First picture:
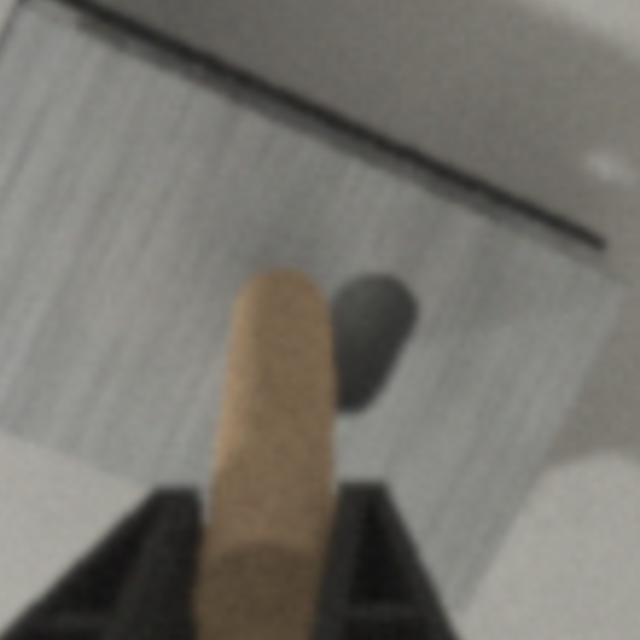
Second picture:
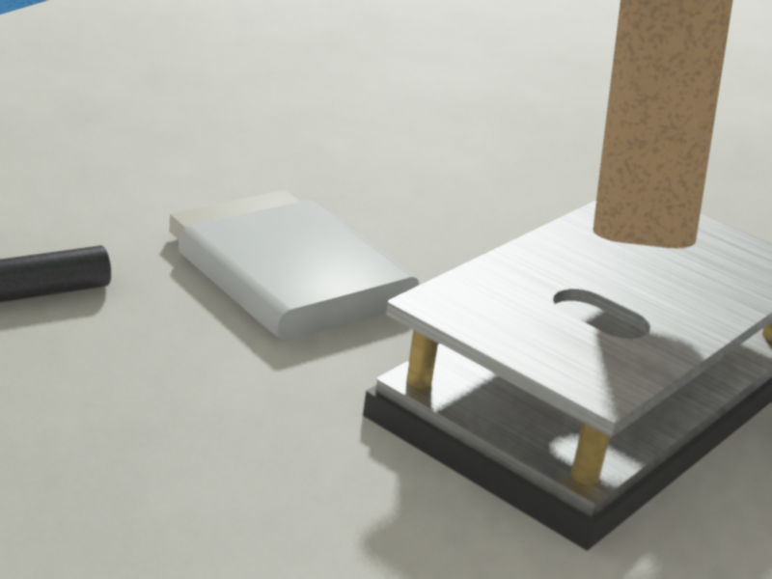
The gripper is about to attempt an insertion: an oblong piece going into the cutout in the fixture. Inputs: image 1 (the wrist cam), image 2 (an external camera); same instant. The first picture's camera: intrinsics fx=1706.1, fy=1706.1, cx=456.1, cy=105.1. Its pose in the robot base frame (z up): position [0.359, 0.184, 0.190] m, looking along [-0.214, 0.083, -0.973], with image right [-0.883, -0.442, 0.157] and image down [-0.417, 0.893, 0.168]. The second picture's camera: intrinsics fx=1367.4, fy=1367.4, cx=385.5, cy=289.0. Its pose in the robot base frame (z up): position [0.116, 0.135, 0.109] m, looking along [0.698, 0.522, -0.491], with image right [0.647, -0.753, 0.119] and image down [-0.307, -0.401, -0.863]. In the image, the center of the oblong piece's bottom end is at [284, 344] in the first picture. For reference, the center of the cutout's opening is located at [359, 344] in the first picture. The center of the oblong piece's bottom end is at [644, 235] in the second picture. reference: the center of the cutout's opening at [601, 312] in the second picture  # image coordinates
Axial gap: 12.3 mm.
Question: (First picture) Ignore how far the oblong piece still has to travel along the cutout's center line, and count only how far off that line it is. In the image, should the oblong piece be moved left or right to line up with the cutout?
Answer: Right
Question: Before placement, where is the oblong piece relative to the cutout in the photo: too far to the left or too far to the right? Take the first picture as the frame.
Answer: It's too far to the left.
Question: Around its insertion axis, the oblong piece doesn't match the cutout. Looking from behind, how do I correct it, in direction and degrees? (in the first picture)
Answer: Clockwise by 29.9°
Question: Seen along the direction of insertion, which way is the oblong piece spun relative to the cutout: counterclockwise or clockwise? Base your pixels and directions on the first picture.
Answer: It's spun counterclockwise.
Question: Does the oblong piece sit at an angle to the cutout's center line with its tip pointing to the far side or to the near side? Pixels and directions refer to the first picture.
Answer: near side
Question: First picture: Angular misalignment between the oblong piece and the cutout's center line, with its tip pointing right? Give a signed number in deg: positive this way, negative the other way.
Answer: 5.8
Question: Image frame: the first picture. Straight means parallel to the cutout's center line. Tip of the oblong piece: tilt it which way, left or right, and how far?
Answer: 5.8° to the left
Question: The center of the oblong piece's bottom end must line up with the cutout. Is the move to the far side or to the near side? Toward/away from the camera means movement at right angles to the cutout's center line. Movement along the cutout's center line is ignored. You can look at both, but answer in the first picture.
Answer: far side
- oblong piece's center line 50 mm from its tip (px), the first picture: [271, 571]
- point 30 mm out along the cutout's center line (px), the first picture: [388, 431]
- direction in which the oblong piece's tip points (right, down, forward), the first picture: [-0.07, -0.26, 0.96]
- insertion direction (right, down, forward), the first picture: [-0.16, -0.17, 0.97]
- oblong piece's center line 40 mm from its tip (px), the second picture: [674, 16]
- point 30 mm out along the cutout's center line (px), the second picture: [635, 162]
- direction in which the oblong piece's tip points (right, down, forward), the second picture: [-0.05, 0.91, 0.40]
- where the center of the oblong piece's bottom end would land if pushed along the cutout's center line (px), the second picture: [630, 293]
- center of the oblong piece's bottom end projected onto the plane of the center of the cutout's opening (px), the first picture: [278, 313]
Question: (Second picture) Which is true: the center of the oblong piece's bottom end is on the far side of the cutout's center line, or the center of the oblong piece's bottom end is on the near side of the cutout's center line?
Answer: far side
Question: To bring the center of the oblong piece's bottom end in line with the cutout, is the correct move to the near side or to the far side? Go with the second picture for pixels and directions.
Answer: near side
